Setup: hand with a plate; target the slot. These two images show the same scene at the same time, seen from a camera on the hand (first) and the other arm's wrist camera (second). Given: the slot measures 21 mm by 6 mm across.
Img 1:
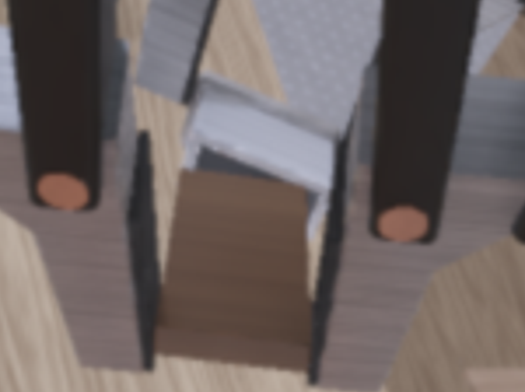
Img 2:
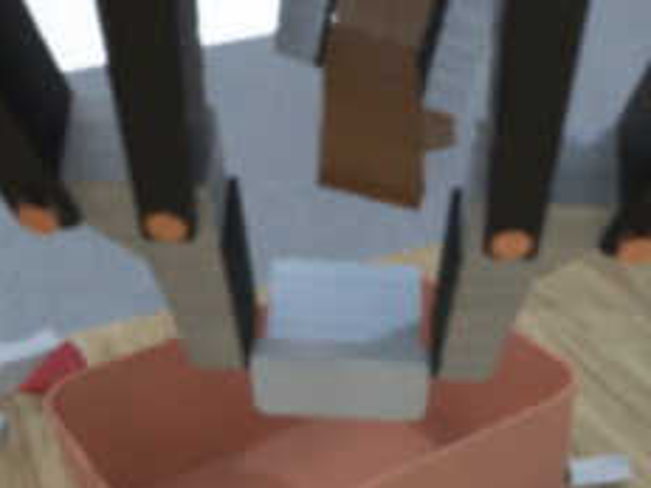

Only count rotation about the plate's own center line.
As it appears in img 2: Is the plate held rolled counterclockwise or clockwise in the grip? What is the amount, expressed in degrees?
3 degrees counterclockwise
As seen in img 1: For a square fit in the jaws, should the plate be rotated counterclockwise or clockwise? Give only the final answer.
counterclockwise
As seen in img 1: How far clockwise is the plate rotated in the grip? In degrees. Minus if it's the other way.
3
